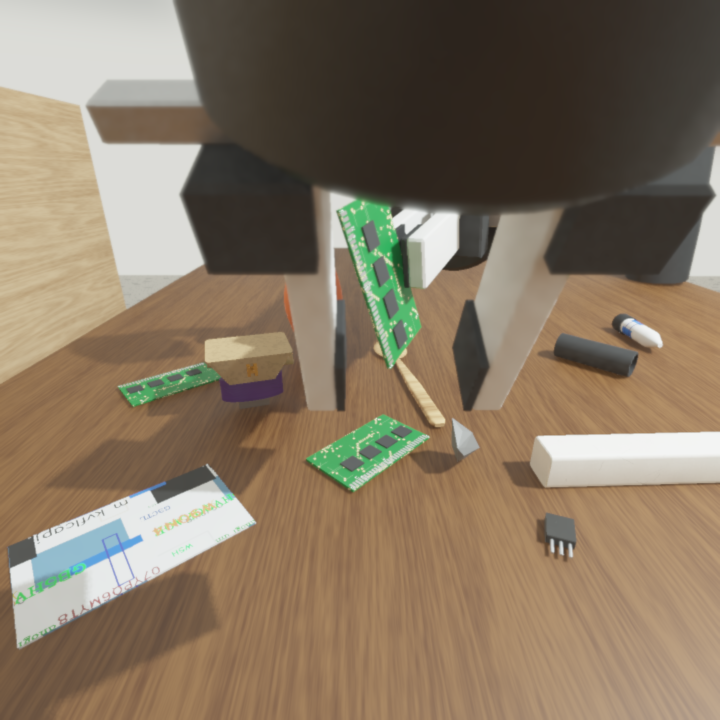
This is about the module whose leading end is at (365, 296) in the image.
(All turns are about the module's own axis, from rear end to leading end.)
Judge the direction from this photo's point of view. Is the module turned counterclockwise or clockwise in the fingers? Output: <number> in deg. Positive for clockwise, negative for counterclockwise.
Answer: -13
